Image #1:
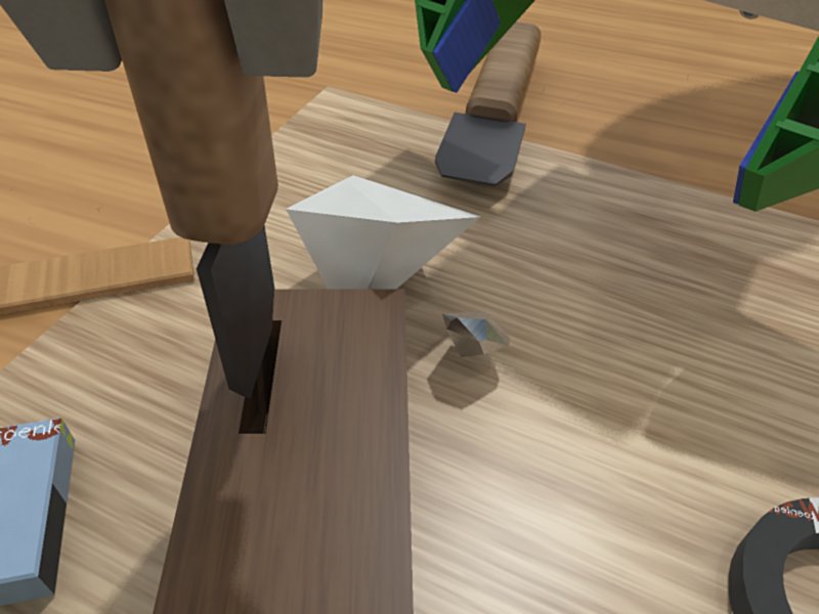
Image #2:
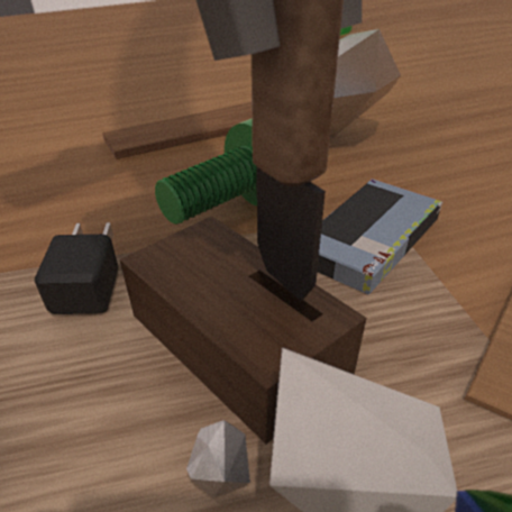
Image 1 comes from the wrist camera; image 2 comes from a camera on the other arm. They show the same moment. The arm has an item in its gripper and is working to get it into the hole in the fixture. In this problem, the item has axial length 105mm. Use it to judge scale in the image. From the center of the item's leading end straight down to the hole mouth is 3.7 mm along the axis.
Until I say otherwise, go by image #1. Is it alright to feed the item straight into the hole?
No. Twist the item 7 degrees anticlockwise, as seen from its top. Then slide it straight in.
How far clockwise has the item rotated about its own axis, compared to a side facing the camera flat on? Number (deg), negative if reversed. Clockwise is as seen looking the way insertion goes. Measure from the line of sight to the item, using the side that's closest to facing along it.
23
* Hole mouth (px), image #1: [261, 373]
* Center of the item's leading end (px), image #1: [259, 361]
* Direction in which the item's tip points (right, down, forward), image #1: [-0.03, 0.69, 0.73]
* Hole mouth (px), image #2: [284, 294]
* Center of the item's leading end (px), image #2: [284, 284]
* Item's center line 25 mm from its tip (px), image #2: [287, 212]
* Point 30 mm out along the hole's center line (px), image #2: [288, 208]
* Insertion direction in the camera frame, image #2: [0.02, 0.70, 0.72]
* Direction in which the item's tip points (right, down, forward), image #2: [0.03, 0.70, 0.71]
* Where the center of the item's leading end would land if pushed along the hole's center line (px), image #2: [283, 294]
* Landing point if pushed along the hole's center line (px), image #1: [261, 373]
